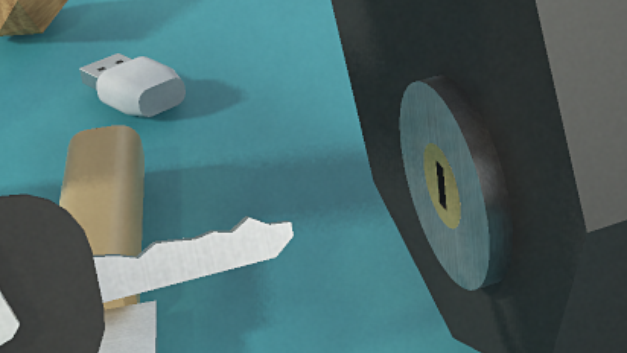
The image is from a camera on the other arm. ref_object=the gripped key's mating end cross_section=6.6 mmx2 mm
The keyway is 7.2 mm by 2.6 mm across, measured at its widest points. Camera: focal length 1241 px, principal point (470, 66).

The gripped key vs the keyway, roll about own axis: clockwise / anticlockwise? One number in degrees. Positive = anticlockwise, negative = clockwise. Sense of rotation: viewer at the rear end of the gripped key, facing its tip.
21
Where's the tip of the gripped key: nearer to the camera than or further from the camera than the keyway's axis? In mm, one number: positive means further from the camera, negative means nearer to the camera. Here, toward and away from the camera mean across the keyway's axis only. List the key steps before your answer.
Tip at (290, 228), keyway at (441, 185)
Gap along the axis ≈ 21.2 mm
Pushed straight in, it lands at (428, 187)
Its miss has a component of 13.3 px further from the camera
Scale that way ≈ 2.18 px/mm
Offset = 13.3 / 2.18 = 6.1 mm
=> 6.1
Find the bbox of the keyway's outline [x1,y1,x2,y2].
[436, 160, 447, 211]
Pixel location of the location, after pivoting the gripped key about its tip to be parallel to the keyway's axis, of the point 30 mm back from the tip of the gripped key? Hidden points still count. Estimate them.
(72, 291)
